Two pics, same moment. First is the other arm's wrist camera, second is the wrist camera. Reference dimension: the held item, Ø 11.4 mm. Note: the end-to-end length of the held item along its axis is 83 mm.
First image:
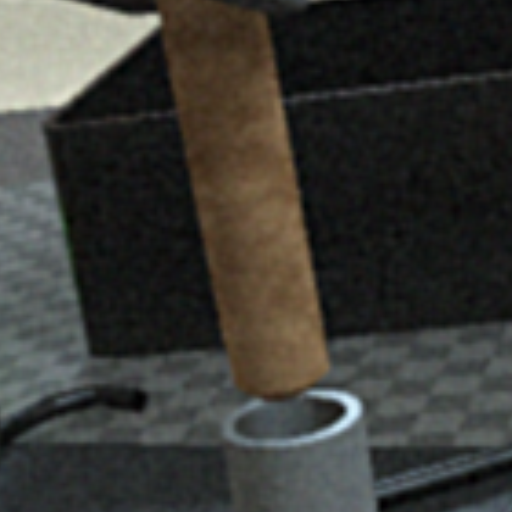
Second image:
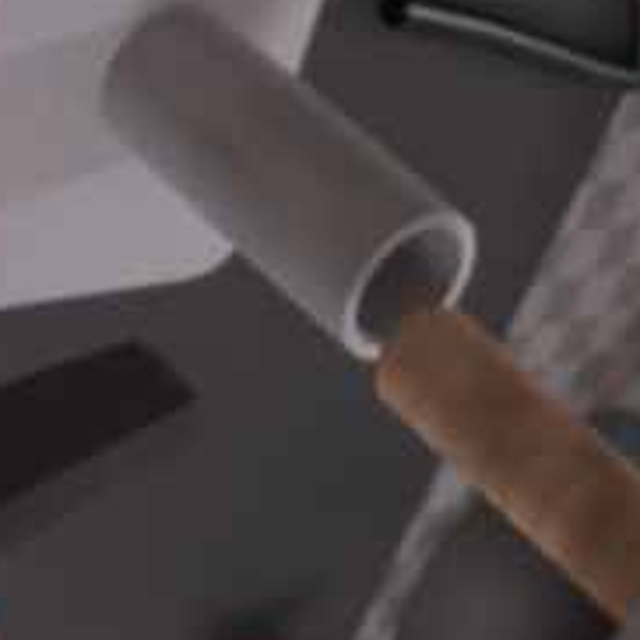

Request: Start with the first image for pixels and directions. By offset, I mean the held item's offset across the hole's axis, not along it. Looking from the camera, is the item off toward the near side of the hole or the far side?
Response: Near side
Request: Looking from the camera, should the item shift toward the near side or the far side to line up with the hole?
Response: Far side
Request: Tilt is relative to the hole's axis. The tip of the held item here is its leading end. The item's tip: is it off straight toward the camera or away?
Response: Away, by 3°.
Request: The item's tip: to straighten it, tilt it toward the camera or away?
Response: Toward, by 3°.
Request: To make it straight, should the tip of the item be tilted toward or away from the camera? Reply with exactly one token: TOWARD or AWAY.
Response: TOWARD
